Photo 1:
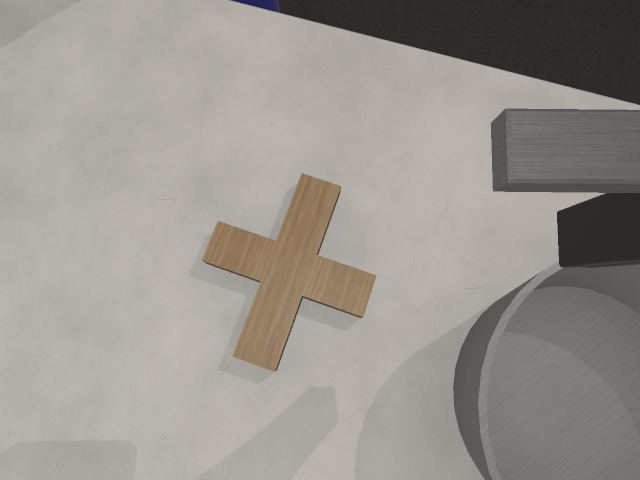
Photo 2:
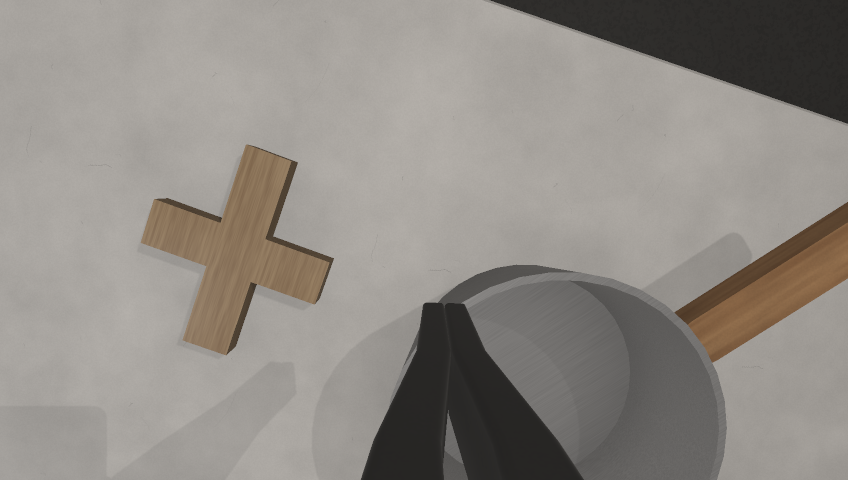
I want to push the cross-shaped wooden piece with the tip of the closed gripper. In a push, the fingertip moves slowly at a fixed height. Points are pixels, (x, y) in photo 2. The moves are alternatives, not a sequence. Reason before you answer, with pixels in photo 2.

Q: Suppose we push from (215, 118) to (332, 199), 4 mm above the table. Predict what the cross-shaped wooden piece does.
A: Center of mass: (240, 250)
Looking along the push, its line passes 52 mm left of the center of mass.
Pushing on the left turns it clockwise.
Answer: It slides, and turns clockwise by about 50° (seen from above).

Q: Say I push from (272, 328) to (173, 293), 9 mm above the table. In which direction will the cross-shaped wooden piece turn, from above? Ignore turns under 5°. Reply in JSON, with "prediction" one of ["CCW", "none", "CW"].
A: Center of mass: (240, 250)
Looking along the push, its line passes 35 mm left of the center of mass.
Pushing on the left turns it clockwise.
Answer: {"prediction": "CW"}
